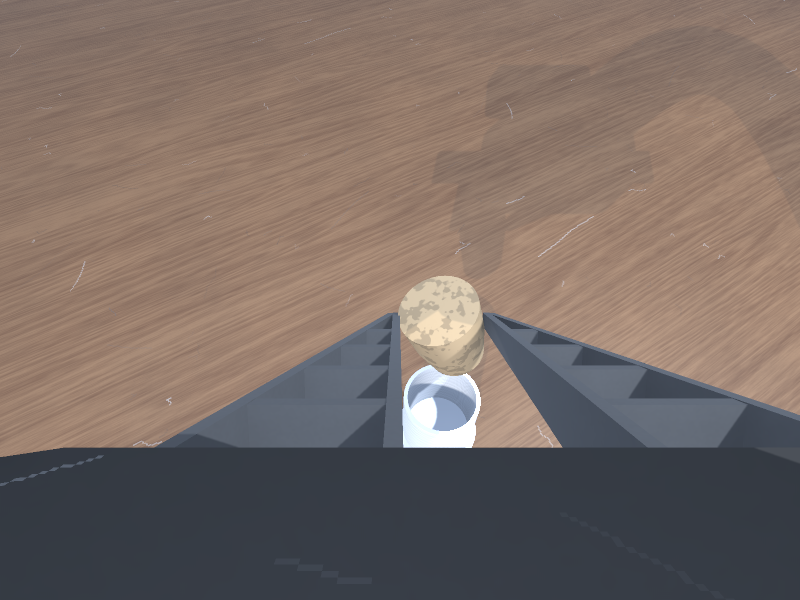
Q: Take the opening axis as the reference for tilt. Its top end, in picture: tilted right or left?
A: left
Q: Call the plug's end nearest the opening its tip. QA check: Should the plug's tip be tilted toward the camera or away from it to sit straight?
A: The tip should be tilted 5° toward the camera.
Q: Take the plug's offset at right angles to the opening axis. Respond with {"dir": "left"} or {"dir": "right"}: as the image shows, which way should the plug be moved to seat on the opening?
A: {"dir": "left"}
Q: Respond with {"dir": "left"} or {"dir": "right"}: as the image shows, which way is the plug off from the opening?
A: {"dir": "right"}
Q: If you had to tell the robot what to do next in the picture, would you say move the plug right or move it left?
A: I'd say move it left.
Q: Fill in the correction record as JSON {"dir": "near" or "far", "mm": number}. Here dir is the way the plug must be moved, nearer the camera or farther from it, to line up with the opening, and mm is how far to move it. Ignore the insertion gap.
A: {"dir": "near", "mm": 12.0}
